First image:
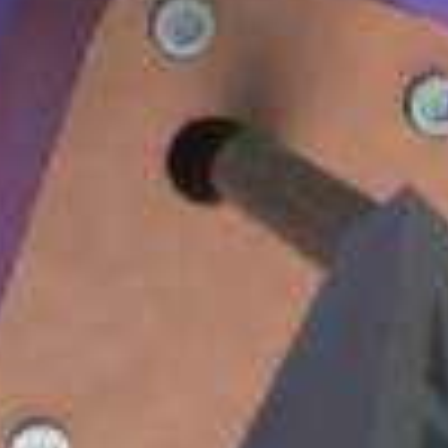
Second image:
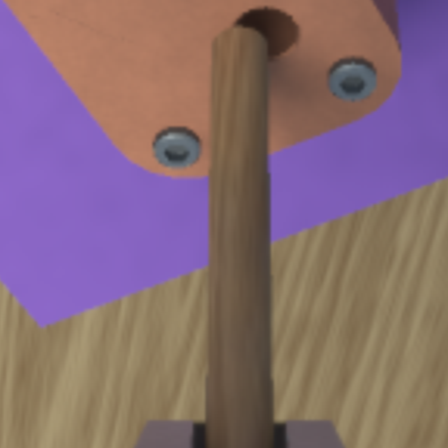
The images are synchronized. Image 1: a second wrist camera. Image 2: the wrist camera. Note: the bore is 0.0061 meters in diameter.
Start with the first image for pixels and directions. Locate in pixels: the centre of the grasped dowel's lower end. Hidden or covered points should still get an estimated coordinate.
[250, 170]
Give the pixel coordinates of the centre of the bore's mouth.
[211, 160]
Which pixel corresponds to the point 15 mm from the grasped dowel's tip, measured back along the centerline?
[307, 208]
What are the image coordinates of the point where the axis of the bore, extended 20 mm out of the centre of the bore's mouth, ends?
[275, 218]
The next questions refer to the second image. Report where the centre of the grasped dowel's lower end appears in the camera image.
[239, 48]
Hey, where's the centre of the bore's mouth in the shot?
[265, 34]
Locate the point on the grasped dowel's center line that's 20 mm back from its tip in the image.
[239, 200]
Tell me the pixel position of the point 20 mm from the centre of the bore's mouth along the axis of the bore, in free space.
[268, 181]
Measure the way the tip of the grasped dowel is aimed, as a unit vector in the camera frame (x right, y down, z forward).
[0.00, -0.69, 0.72]
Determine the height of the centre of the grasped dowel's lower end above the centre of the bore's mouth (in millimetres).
0.2 mm
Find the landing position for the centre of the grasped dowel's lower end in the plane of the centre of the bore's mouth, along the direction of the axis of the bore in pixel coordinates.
[239, 46]
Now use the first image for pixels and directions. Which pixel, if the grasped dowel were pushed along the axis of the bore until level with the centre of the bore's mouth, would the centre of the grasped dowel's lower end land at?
[249, 169]
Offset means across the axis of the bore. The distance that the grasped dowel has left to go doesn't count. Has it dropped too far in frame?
Yes
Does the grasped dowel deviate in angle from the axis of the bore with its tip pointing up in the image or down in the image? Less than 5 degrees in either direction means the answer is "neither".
neither
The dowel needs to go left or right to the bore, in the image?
Left
